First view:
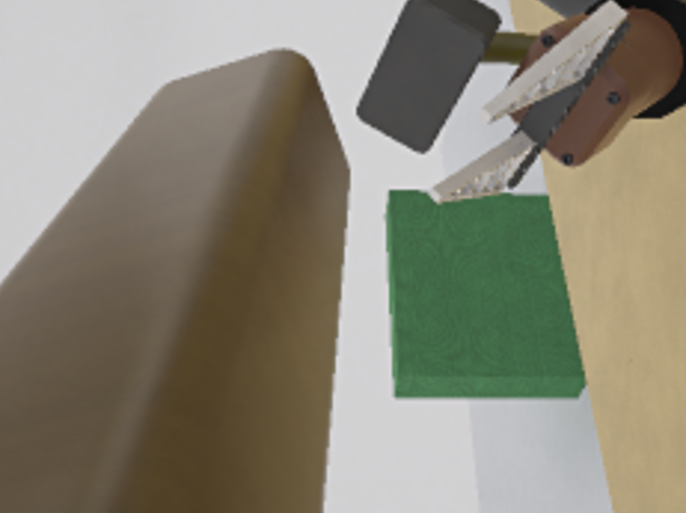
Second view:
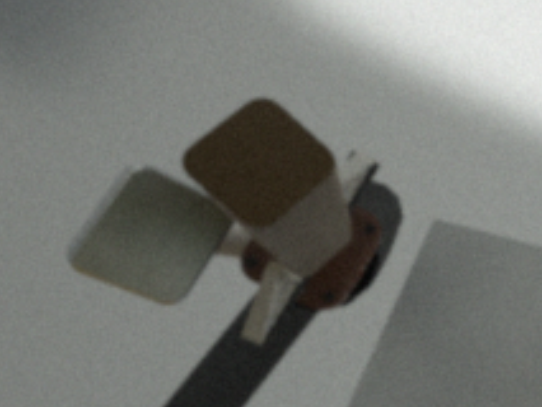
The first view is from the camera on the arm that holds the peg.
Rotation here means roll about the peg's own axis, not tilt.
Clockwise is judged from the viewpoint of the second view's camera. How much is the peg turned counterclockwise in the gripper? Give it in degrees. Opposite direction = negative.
-16.1
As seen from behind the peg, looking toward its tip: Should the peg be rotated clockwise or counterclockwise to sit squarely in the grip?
clockwise
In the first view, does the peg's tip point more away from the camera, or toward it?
away
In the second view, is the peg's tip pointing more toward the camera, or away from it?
toward
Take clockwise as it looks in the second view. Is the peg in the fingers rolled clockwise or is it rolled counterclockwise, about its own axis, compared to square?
clockwise
